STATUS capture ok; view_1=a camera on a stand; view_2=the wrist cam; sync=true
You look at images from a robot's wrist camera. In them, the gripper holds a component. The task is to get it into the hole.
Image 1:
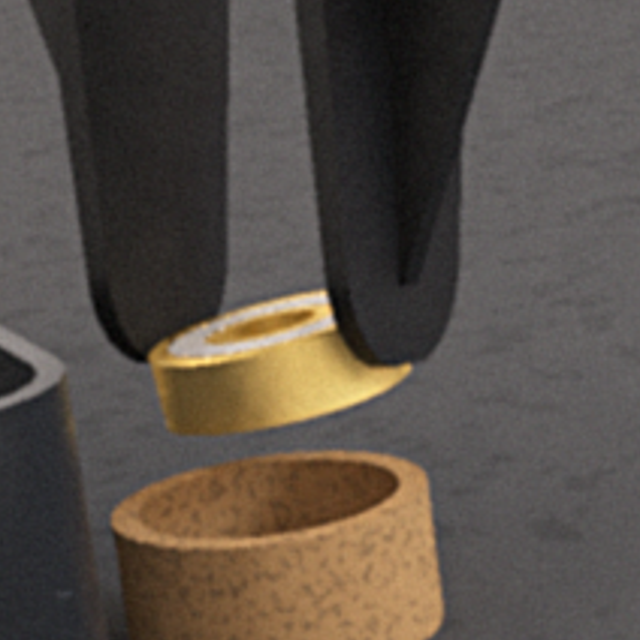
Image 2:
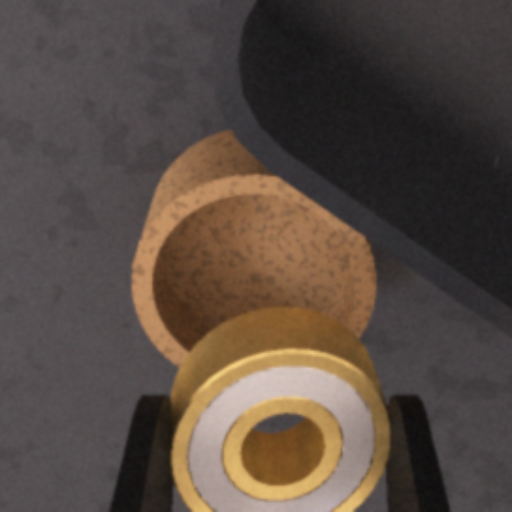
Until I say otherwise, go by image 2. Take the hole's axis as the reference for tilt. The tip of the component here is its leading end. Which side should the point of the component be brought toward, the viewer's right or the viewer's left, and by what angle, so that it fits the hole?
The viewer's right, 7.0°
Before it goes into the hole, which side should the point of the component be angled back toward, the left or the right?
It should be angled back toward the right.
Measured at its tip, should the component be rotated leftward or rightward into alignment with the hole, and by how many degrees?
Rightward, 7.0°
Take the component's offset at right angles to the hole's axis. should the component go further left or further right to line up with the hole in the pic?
further left
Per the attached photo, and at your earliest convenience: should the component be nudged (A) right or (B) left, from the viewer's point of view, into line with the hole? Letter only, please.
B
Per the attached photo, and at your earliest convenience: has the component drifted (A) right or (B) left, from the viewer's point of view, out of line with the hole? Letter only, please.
A
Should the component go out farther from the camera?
No
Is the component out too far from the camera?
Yes
